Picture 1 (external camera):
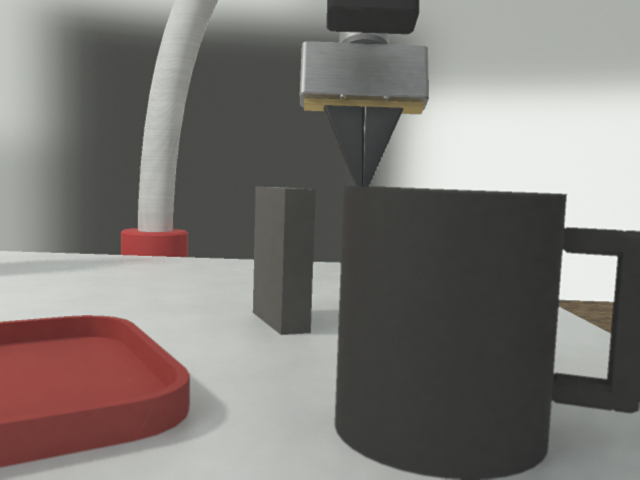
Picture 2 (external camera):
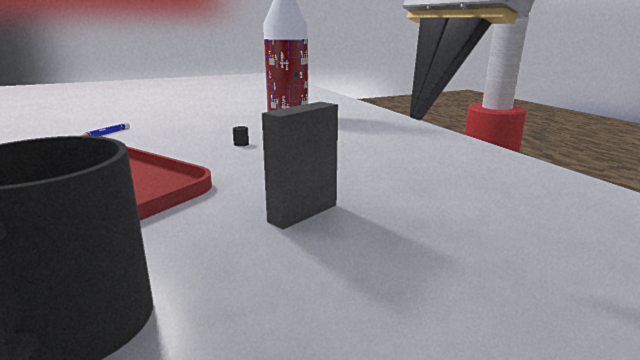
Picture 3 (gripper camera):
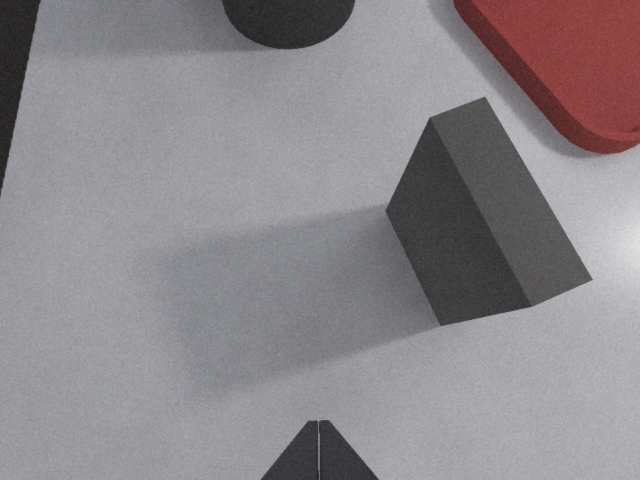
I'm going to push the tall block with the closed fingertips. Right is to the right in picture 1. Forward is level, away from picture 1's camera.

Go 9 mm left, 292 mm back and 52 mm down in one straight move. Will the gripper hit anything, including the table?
Yes.
